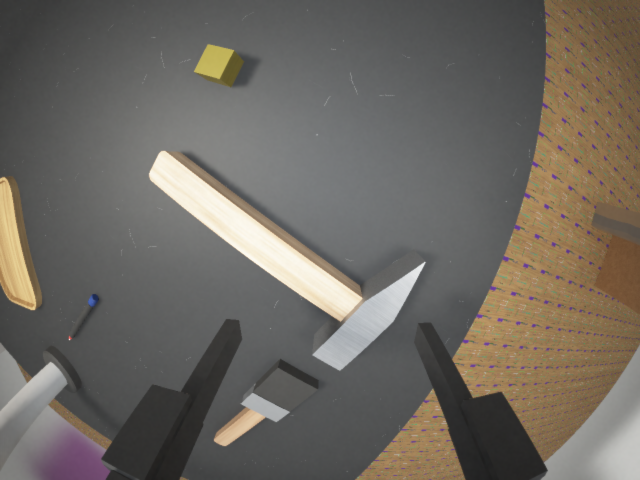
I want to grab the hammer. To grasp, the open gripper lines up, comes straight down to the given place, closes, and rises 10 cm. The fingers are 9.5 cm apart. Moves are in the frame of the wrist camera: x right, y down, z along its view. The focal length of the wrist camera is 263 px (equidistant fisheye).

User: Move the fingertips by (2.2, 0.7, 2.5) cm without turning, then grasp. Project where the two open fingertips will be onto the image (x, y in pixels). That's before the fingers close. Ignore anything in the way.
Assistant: (286, 328) and (432, 326)

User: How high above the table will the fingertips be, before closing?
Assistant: 3.7 cm

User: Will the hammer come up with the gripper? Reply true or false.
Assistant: false

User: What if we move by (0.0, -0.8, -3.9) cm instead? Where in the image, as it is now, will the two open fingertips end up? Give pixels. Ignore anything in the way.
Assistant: (212, 341) and (449, 344)

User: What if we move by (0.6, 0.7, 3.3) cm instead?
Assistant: (264, 323) and (407, 325)

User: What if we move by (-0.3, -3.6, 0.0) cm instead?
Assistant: (232, 264) and (413, 267)

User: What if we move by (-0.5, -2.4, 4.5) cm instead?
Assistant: (251, 275) and (389, 277)

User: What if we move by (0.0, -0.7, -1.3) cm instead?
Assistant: (232, 324) and (425, 327)

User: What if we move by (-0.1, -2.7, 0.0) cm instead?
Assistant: (237, 280) and (417, 283)

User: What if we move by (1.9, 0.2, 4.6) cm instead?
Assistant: (286, 312) and (418, 312)

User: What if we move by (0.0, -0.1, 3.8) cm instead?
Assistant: (256, 310) and (396, 312)
